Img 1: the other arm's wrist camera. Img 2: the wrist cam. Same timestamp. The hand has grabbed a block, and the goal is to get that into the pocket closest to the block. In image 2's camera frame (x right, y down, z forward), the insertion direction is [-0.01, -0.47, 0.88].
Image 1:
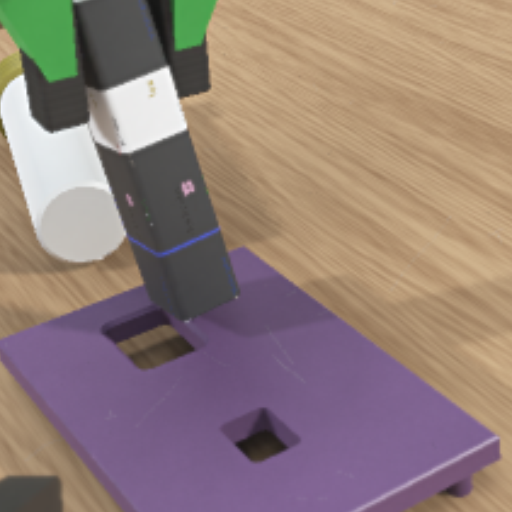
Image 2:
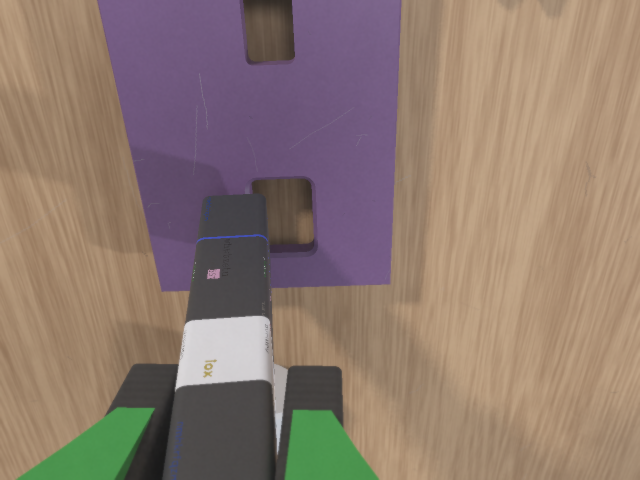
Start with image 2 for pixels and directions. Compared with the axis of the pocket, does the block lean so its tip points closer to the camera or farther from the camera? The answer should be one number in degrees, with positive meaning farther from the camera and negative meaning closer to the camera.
-9
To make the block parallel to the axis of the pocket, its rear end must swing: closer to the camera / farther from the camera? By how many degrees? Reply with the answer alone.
9 degrees closer
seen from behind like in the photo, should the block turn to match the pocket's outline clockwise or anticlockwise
anticlockwise
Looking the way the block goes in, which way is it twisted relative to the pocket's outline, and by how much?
Clockwise, 2°
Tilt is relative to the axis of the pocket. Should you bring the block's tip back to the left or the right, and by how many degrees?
The right, 8°
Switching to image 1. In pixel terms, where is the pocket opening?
(154, 334)
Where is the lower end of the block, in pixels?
(194, 296)
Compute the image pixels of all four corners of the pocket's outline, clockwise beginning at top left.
(101, 327), (164, 302), (208, 342), (143, 369)
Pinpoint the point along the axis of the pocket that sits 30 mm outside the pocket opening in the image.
(131, 207)
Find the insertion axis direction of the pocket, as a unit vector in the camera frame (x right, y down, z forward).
[0.06, 0.86, 0.51]
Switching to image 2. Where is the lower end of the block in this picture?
(237, 228)
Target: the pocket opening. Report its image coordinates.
(282, 219)
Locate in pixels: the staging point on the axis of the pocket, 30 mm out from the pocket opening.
(273, 287)
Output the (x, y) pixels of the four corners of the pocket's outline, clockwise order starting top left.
(247, 181), (311, 179), (314, 253), (255, 255)
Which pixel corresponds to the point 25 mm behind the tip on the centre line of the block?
(234, 305)
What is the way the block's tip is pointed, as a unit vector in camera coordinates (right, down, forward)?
[-0.10, -0.62, 0.78]
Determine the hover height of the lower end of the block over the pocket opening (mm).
5.3
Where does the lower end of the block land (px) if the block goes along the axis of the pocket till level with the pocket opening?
(240, 218)
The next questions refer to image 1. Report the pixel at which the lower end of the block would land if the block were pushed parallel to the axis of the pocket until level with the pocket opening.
(198, 318)
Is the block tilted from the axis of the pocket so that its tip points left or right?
right
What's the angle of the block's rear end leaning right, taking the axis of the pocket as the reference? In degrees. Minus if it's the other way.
-9
